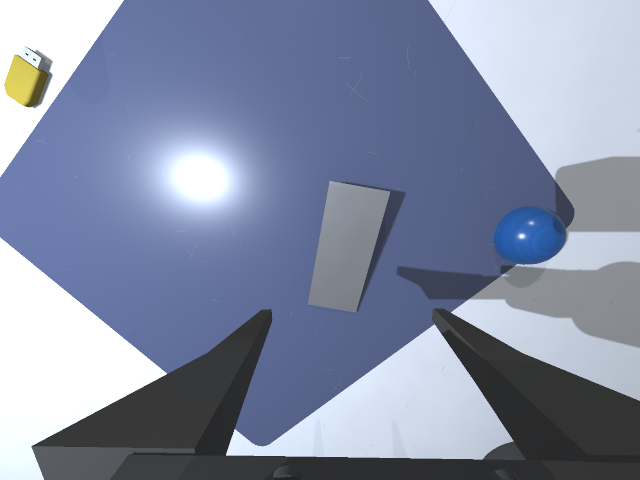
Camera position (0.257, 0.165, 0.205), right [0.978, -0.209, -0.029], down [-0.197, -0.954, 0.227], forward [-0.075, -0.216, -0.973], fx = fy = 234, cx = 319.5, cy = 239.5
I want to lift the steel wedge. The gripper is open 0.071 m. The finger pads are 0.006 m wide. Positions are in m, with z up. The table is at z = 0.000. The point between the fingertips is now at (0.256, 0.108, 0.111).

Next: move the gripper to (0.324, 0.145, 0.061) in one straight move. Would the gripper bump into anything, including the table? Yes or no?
No
